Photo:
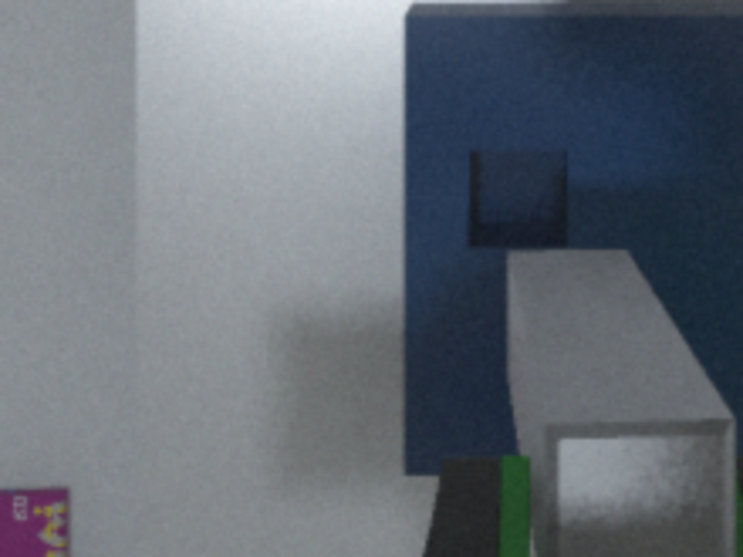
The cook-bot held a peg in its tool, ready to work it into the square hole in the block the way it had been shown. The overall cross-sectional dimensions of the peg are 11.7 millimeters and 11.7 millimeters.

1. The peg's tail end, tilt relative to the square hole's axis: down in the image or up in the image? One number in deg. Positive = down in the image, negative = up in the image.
-5
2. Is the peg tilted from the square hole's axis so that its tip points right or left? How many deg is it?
Left, 3°
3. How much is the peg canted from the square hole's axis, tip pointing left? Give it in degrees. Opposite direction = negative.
3
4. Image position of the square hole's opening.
(518, 199)
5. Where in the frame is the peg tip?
(566, 308)
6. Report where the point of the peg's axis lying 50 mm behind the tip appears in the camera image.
(623, 469)
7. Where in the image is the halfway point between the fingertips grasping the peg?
(617, 478)
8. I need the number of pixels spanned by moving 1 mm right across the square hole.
7.8
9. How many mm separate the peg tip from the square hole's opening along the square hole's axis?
Can't tell exactly from nearly end-on: probably 32 to 54 mm. A side view would settle it.
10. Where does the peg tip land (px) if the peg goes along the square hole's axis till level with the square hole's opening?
(555, 198)
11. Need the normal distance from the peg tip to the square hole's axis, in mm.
5 mm
